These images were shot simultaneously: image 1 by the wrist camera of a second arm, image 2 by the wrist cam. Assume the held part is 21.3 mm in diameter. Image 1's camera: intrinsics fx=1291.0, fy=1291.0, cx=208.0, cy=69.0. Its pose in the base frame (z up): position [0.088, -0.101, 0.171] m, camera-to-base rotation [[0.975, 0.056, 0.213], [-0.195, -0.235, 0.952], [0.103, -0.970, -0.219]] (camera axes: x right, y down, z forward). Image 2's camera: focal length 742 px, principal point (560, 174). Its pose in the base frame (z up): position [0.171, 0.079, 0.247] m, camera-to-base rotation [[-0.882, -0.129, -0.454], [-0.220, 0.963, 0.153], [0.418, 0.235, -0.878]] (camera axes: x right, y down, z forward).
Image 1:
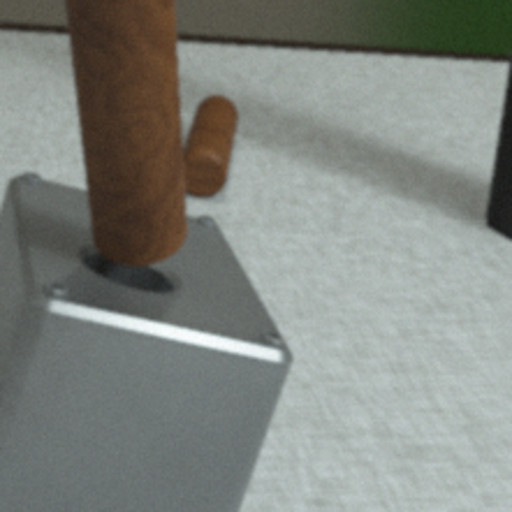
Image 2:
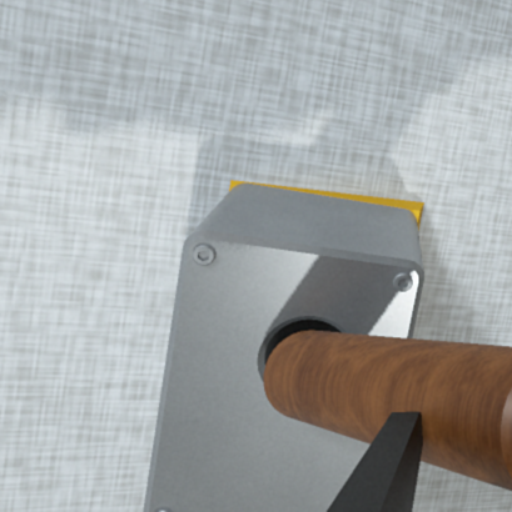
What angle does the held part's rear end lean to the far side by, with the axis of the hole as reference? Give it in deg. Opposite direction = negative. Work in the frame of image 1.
-29
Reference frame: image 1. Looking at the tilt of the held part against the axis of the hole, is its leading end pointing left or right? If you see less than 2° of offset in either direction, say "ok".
right
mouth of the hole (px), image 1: (130, 268)
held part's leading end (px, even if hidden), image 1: (140, 238)
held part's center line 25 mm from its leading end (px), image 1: (133, 153)
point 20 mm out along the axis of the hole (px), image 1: (156, 186)
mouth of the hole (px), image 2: (307, 360)
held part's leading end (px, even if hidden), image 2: (304, 373)
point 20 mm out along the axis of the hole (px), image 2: (298, 398)
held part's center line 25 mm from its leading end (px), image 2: (346, 382)
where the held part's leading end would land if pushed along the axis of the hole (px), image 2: (307, 360)
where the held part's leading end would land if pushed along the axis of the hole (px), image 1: (130, 268)
